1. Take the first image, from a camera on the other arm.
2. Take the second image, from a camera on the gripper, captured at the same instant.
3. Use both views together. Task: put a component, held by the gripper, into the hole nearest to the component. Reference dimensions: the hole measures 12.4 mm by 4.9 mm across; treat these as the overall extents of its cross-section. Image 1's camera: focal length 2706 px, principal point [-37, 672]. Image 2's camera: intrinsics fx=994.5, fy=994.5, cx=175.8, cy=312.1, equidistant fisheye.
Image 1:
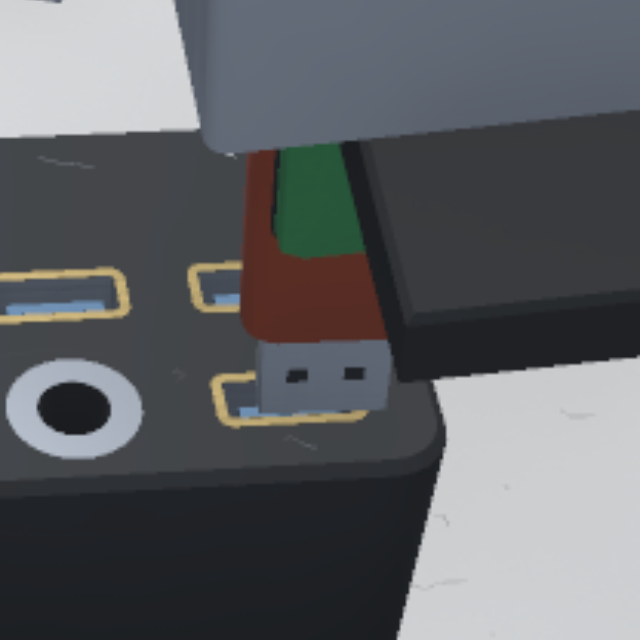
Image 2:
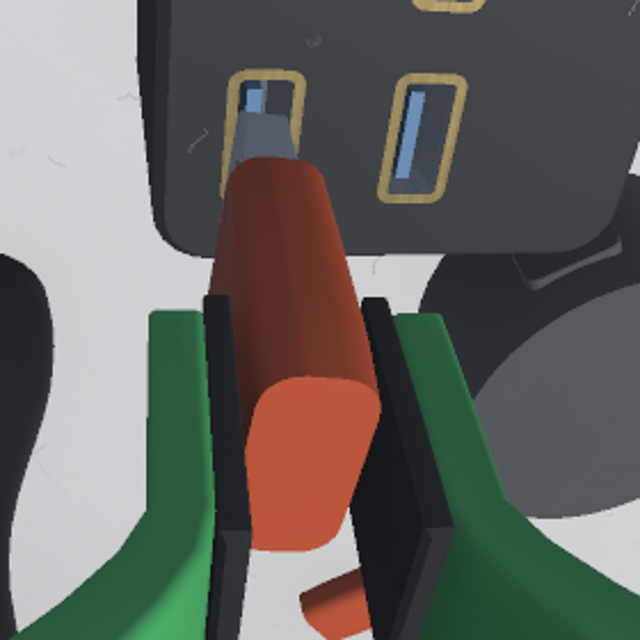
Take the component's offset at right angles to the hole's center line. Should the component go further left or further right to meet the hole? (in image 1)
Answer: left
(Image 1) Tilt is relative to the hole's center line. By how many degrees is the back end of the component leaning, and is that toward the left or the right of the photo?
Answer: 4°, toward the left.
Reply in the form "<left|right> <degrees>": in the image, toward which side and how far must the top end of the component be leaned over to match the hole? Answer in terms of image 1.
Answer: right 4
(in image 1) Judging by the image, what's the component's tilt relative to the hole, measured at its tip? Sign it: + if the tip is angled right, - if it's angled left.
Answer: 4°
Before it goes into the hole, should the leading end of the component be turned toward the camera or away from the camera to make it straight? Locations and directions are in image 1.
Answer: toward
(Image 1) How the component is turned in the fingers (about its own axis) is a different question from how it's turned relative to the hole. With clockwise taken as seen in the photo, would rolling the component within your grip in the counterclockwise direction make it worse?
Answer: No
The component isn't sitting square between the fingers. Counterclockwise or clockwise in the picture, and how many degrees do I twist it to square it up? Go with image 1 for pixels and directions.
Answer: Counterclockwise, 5°
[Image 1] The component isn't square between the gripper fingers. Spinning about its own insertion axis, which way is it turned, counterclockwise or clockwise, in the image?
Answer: clockwise
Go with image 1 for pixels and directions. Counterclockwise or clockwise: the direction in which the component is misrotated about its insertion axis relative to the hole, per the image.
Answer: clockwise
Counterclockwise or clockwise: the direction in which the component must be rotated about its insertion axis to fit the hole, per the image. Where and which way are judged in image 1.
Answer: counterclockwise
